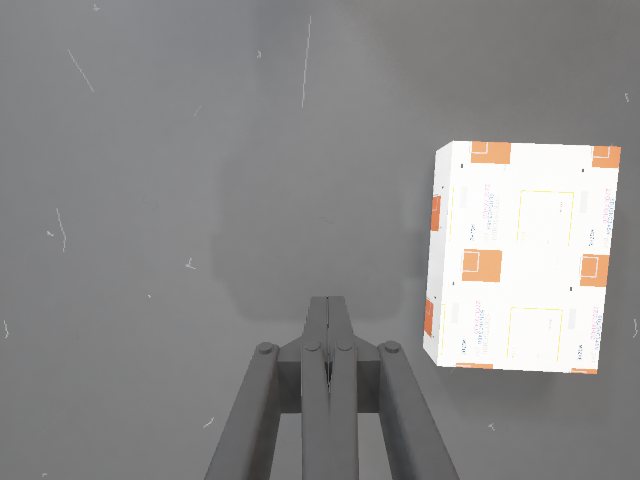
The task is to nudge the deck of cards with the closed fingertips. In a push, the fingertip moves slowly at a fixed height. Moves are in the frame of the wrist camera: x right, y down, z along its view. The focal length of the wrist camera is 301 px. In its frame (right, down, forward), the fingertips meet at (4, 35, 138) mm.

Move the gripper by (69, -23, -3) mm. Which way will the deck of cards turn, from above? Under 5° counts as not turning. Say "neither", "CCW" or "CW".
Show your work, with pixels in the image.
The push goes from (327, 316) to (482, 266).
In the image, it goes mostly right.
The center of mass is at (512, 256). Projected to the push's height, it's at (517, 258).
The push's line passes through the center of mass.
Pushing right, through the center of mass, slides it with almost no turn.
Answer: neither
